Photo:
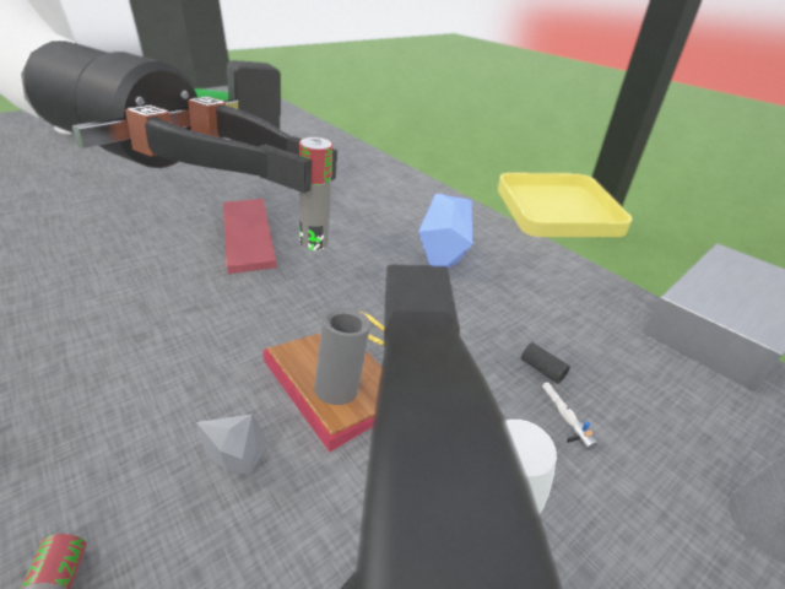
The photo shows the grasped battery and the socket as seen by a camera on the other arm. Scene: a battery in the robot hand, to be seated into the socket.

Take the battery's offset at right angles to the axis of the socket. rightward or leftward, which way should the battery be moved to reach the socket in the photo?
rightward

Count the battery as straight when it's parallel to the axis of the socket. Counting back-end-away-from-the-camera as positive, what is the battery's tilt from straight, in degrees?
-6 degrees

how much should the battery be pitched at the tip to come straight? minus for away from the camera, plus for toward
+6°

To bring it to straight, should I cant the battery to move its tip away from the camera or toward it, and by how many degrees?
Tip toward the camera, 6°

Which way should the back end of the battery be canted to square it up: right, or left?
It should be canted right.

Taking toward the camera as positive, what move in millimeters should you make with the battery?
51.1 mm

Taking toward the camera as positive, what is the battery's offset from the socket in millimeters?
-51.1 mm

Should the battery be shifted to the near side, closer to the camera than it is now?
Yes
